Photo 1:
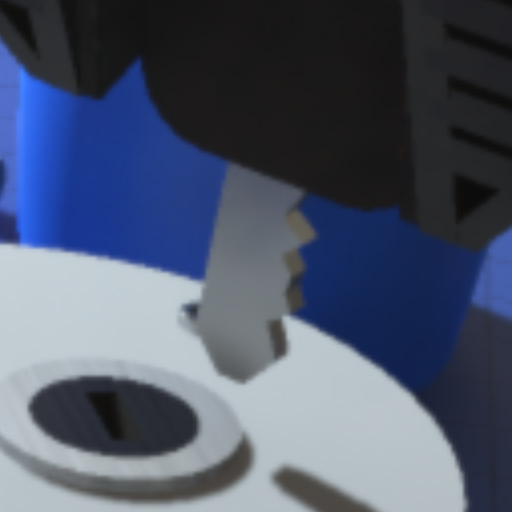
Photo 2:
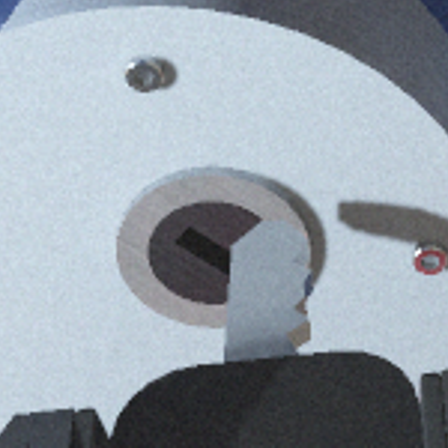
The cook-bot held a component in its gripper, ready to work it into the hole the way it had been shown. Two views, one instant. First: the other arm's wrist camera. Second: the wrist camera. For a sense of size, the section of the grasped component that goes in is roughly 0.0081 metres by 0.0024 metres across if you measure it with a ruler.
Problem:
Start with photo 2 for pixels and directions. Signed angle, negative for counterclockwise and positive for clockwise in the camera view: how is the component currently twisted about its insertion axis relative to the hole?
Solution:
-43°
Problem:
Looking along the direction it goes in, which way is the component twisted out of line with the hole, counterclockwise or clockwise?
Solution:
It's twisted 43° counterclockwise out of line.
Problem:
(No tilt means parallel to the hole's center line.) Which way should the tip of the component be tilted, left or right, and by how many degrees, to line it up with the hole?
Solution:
Right, 3 degrees
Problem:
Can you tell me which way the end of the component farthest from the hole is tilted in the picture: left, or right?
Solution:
Right
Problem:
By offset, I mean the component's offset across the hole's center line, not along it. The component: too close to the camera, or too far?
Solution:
Too close
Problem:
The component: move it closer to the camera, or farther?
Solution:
Farther
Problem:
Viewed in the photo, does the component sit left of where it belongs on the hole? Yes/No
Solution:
No
